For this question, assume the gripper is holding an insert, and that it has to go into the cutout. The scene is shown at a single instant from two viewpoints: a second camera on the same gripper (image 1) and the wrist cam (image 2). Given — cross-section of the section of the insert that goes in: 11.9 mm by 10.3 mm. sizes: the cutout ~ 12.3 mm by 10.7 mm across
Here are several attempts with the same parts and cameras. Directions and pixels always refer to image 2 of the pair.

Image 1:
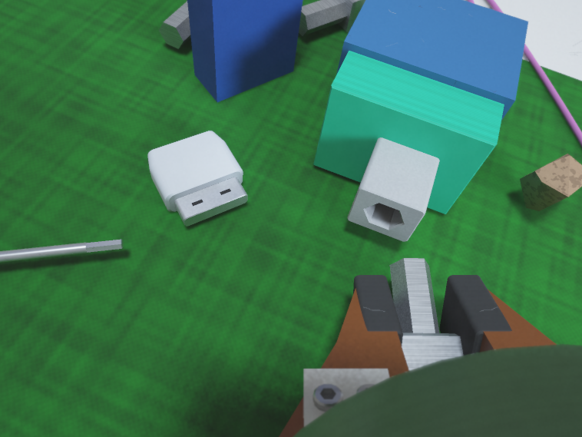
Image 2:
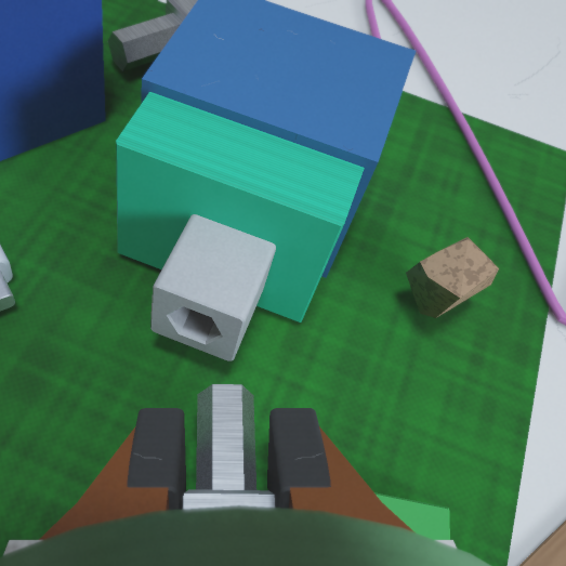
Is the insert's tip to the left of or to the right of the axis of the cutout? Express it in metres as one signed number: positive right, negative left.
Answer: 0.0122

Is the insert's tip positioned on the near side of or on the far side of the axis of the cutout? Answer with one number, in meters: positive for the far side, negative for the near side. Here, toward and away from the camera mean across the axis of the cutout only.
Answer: 0.0015
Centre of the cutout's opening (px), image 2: (194, 326)
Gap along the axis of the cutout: 0.0115 m

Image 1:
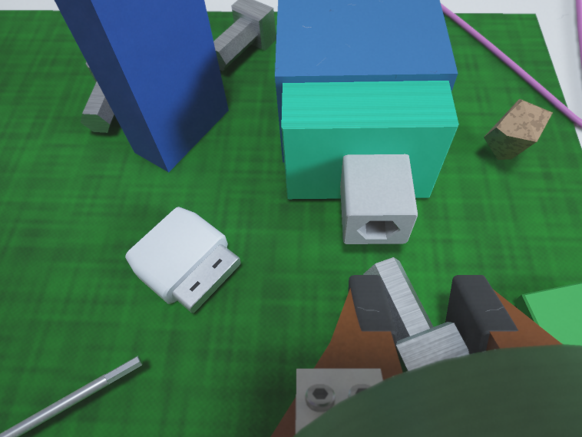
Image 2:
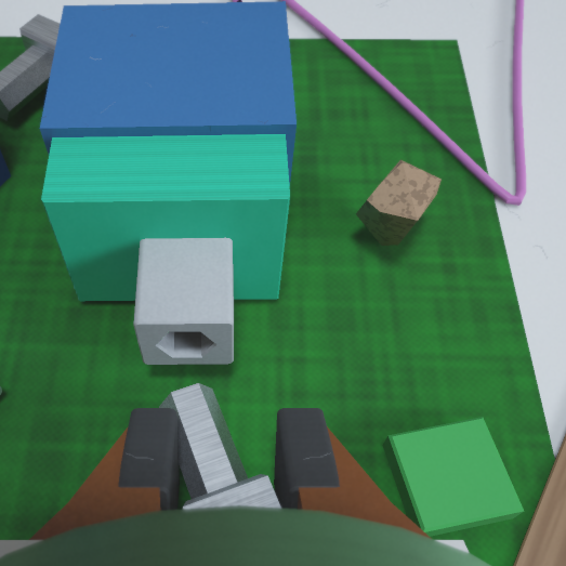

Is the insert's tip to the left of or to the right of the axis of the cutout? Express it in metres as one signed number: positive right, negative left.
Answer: 0.0003

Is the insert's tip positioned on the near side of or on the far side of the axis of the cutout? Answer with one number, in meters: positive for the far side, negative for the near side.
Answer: 0.0019
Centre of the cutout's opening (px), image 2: (185, 345)
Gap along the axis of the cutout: 0.0115 m

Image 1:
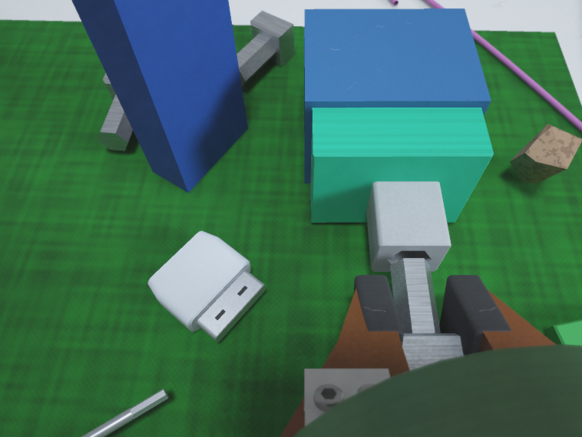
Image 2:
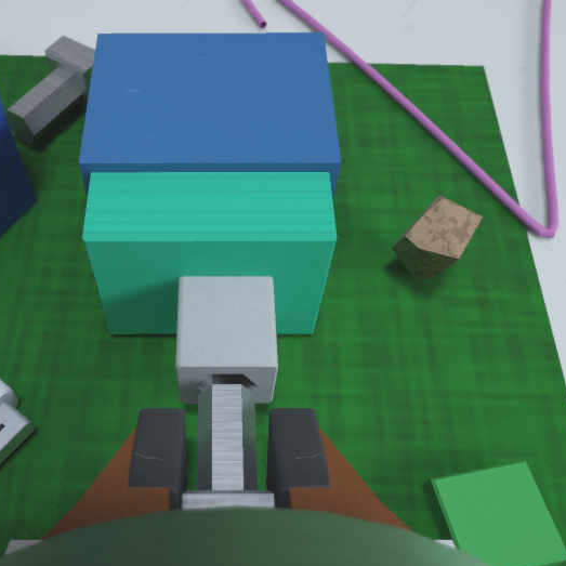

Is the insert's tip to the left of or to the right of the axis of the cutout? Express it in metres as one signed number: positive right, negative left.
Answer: 0.0000

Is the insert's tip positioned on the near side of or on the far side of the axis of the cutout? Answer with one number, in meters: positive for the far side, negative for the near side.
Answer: 0.0000
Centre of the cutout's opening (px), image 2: (226, 386)
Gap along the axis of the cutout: 0.0020 m
